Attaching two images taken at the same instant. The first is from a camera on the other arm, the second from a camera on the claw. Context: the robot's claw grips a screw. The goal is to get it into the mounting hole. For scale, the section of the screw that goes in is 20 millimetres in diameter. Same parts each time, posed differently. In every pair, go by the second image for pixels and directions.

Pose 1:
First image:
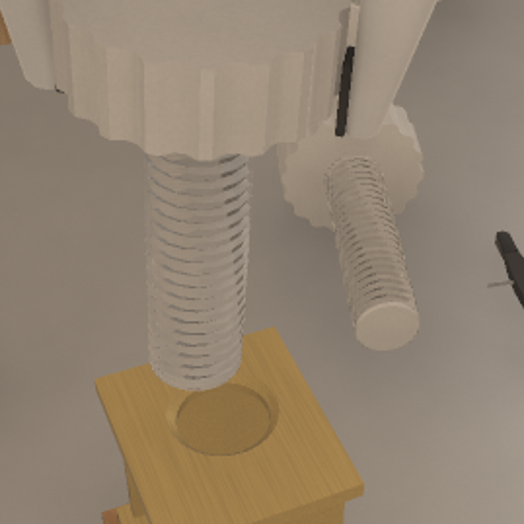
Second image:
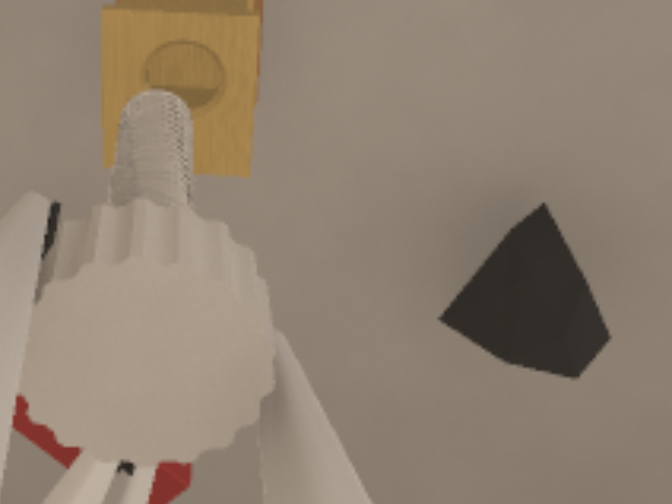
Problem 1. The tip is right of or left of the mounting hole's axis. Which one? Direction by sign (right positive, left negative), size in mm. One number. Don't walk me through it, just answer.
-6
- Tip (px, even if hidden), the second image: [156, 120]
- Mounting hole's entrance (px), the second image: [183, 80]

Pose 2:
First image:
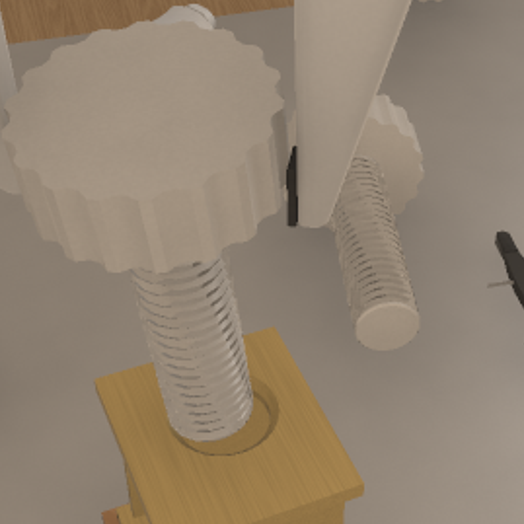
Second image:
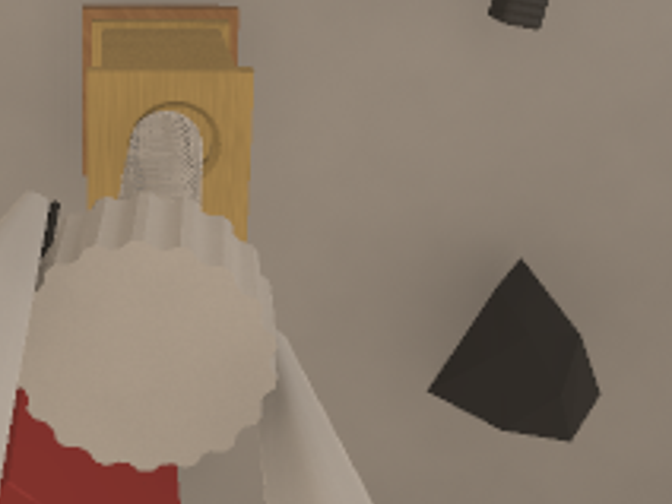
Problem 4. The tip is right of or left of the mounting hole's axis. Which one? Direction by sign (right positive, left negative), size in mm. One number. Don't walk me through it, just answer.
-2
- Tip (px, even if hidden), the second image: [166, 142]
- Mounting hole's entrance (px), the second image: [174, 145]

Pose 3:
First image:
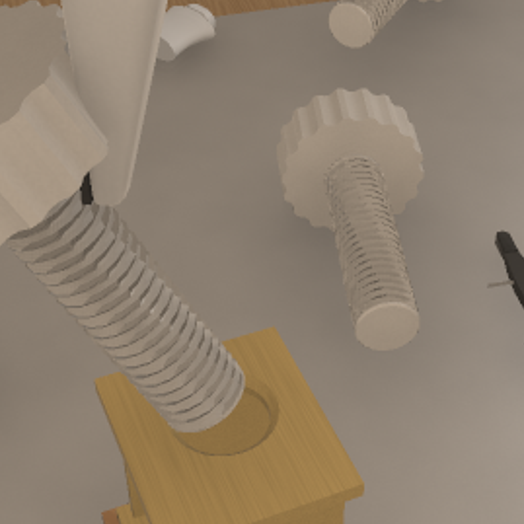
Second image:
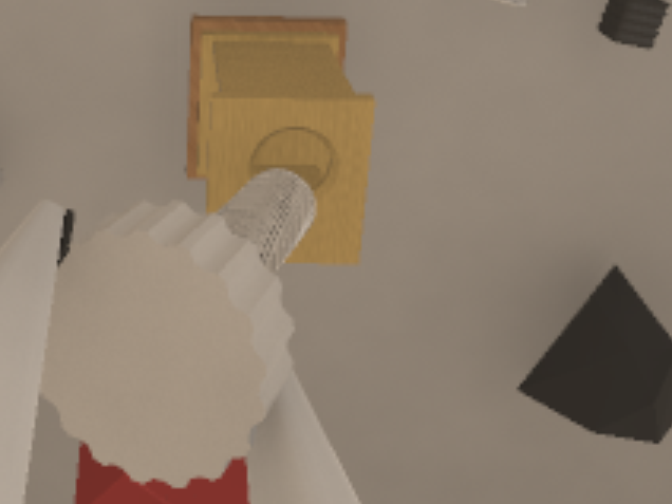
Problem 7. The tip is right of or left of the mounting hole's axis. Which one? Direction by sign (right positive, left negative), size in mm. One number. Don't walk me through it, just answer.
-6
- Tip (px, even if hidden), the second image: [281, 202]
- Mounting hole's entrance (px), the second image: [293, 168]

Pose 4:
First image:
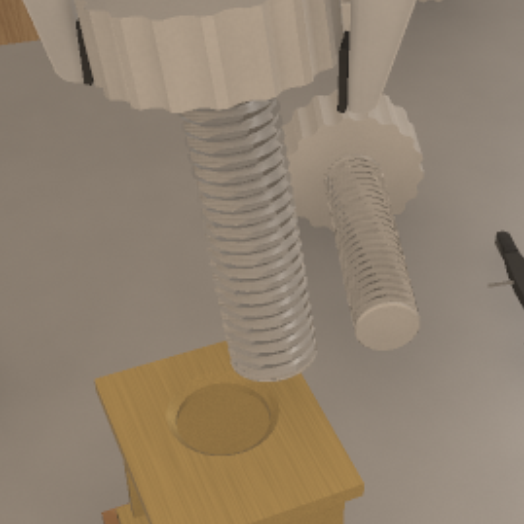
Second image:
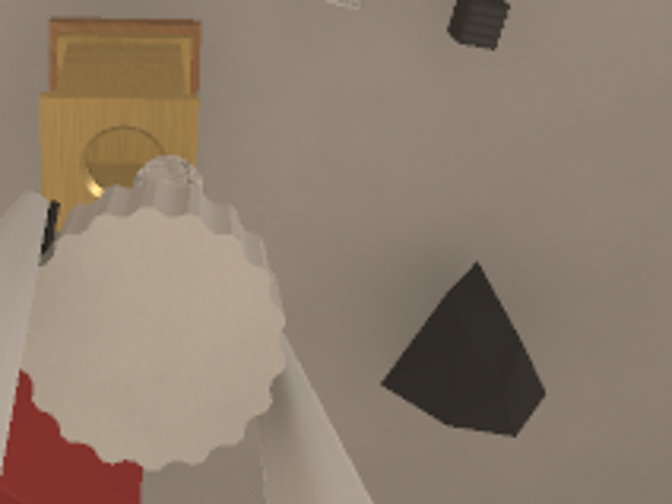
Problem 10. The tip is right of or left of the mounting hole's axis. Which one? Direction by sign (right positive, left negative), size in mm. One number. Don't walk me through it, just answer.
13
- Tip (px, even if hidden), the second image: [168, 189]
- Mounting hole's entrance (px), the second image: [123, 165]

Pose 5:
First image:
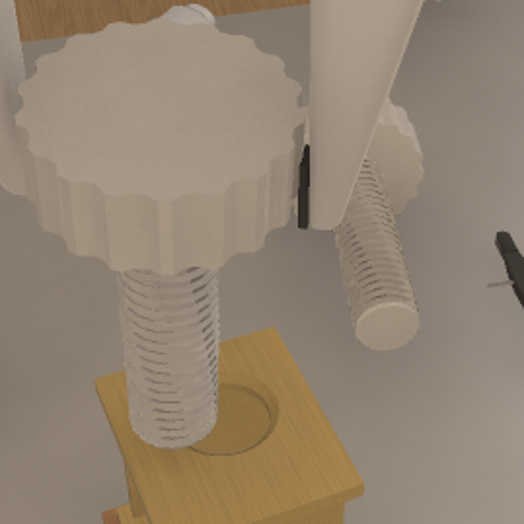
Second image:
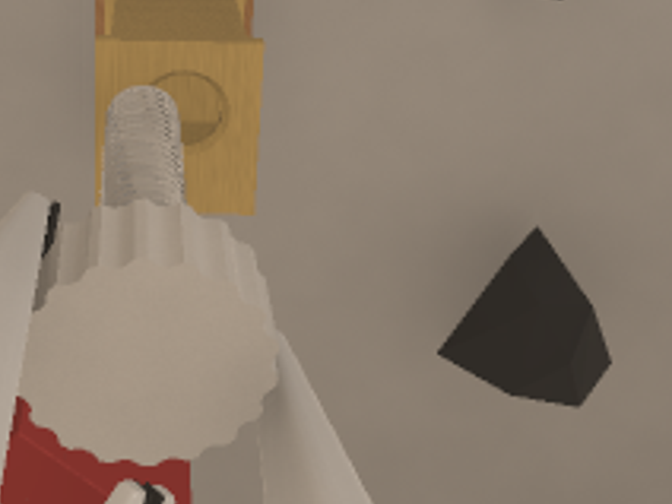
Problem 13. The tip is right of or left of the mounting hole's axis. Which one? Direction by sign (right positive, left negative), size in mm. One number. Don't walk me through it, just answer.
-11
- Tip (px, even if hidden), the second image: [142, 116]
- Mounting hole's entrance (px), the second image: [183, 113]

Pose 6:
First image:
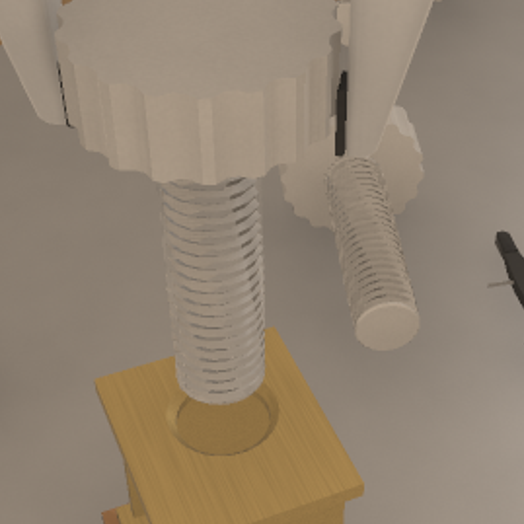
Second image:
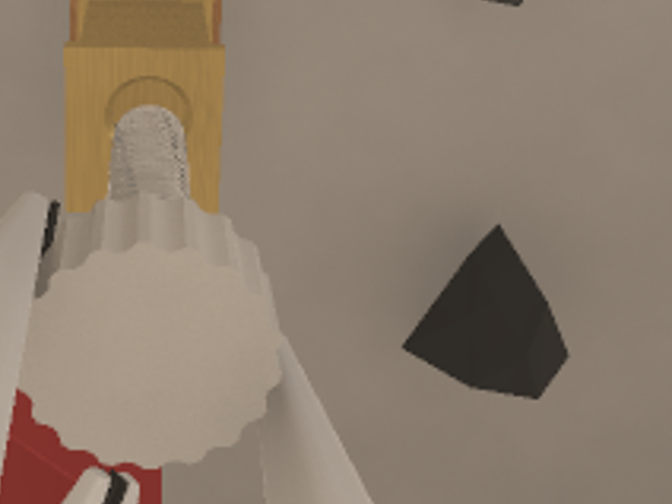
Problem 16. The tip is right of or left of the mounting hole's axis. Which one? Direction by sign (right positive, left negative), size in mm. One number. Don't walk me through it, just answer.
0
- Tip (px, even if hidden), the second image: [149, 137]
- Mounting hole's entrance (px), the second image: [148, 117]
